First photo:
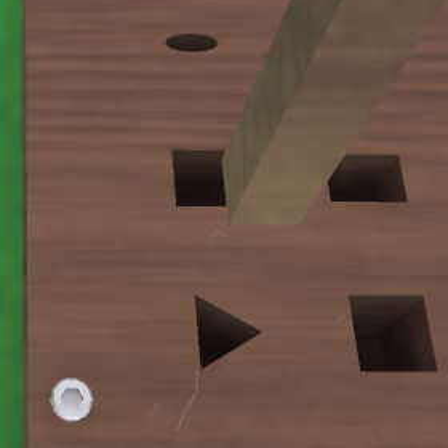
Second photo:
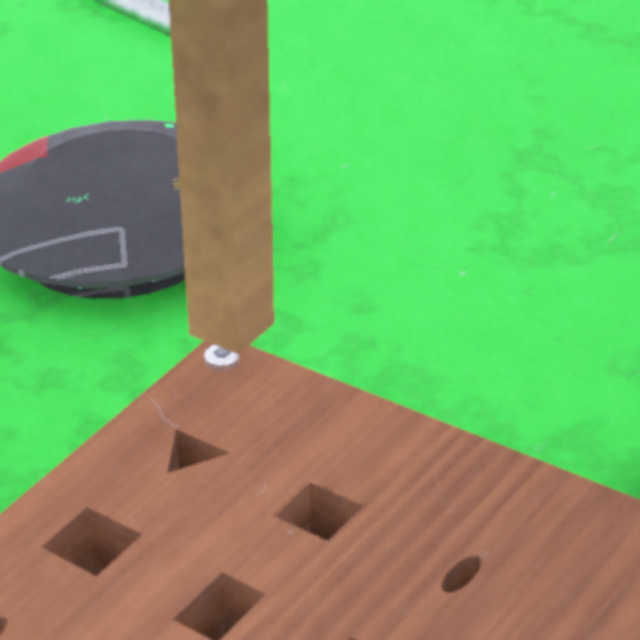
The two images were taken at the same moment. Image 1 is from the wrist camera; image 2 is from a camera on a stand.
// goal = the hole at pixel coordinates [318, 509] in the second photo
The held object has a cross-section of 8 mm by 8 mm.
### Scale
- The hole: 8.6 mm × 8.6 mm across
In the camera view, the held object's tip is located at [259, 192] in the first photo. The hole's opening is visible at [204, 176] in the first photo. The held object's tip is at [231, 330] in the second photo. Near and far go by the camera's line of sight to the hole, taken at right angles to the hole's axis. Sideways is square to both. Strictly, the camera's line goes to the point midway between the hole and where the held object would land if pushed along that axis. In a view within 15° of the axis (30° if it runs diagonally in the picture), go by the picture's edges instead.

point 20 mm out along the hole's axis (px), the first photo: [229, 115]
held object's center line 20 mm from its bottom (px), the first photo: [299, 116]
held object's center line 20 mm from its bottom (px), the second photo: [226, 201]
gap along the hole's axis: 26 mm
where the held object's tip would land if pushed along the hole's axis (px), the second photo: [237, 478]
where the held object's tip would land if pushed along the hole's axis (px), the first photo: [219, 265]

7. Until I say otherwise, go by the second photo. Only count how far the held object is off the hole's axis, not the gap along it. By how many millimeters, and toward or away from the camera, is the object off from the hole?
7 mm away from the camera.

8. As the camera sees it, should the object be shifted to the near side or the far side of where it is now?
the near side

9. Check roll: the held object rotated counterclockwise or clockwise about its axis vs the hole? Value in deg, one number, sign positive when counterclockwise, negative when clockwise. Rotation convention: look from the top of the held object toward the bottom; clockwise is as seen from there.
0
